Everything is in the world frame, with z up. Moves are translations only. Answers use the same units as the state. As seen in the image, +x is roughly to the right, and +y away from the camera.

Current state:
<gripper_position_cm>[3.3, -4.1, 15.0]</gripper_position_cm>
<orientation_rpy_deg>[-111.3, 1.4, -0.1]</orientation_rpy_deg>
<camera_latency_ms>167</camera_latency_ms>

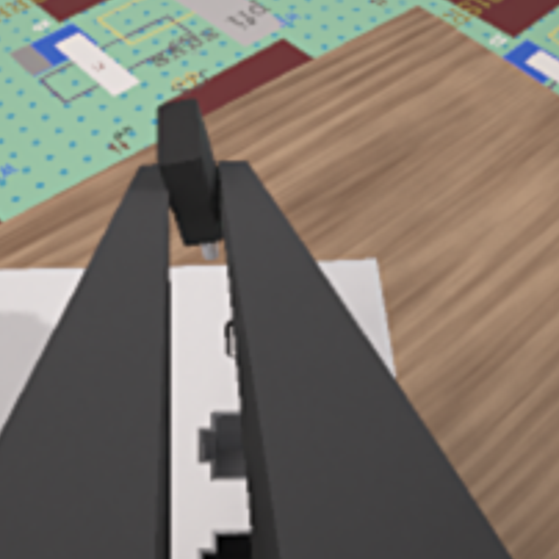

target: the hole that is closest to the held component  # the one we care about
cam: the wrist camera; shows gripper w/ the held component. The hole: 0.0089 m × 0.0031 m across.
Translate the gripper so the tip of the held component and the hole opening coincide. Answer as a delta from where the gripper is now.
[0.3, 0.2, -3.3]

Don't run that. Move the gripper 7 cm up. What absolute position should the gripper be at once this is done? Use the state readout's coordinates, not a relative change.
[3.3, -4.1, 22.0]

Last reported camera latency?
167 ms
